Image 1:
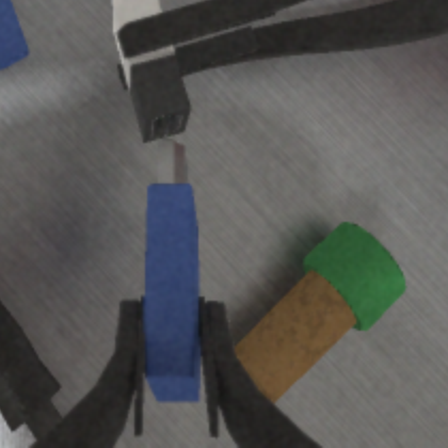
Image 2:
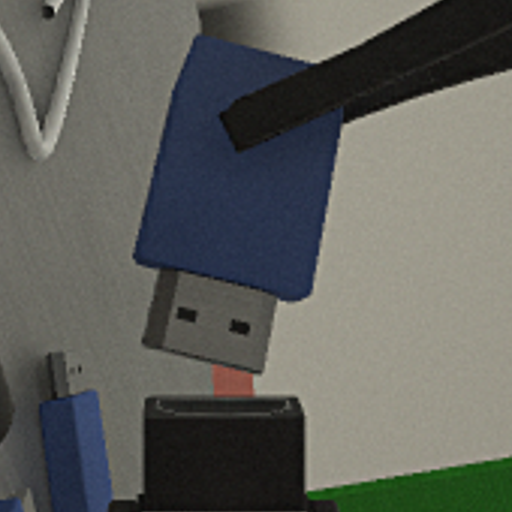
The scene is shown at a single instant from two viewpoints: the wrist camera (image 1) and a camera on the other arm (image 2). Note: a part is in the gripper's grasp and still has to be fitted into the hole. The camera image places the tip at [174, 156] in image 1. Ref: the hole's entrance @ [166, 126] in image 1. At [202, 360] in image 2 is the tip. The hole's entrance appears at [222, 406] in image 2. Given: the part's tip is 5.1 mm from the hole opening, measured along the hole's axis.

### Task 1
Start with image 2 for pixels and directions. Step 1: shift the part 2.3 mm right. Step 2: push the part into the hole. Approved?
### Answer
Not yet. Swing the part's rear end 12 degrees left and 17 degrees to the near side, pivoting on its tip. Twist it 6 degrees clockwise, as seen from its rear end. Then make that move, and guide it straight in.
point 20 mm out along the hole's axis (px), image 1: [198, 240]
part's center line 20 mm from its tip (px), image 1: [174, 272]
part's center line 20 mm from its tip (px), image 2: [238, 189]
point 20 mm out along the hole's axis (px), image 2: [221, 227]
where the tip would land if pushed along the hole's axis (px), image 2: [202, 407]
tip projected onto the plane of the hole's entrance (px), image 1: [166, 129]
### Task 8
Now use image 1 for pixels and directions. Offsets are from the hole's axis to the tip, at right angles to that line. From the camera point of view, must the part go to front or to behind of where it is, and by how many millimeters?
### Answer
To front, 2.3 mm
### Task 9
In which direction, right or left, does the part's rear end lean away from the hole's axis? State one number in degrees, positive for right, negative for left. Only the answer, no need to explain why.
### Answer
-15
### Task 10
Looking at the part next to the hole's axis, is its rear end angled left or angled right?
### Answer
left
